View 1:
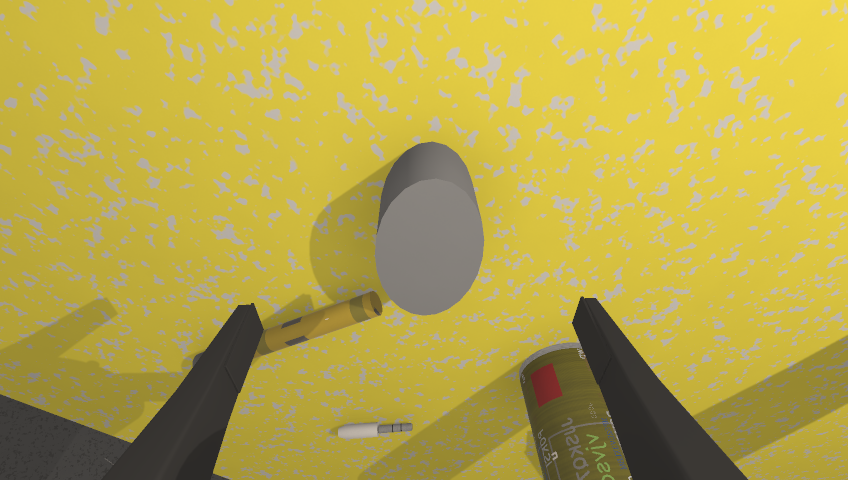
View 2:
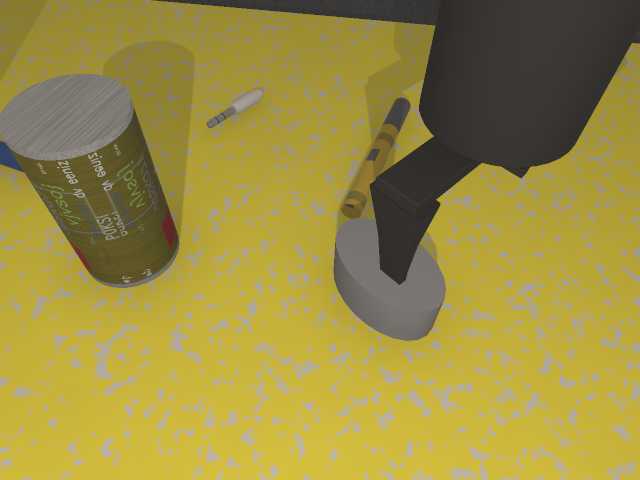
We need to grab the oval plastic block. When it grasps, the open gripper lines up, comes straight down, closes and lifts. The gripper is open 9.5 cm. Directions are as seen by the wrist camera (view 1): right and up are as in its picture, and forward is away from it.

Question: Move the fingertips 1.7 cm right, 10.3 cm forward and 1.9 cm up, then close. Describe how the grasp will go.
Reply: It's held firmly, and lifts cleanly.

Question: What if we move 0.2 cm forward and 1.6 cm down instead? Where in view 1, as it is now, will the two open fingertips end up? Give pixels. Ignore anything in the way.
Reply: (261, 368) and (574, 361)

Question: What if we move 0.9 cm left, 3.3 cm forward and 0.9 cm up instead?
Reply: (271, 276) and (519, 271)

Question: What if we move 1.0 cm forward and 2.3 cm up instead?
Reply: (272, 240) and (564, 235)

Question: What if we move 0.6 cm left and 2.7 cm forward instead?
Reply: (274, 302) and (531, 296)

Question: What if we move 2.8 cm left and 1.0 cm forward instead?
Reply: (185, 310) and (478, 304)

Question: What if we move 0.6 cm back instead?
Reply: (251, 320) and (583, 313)
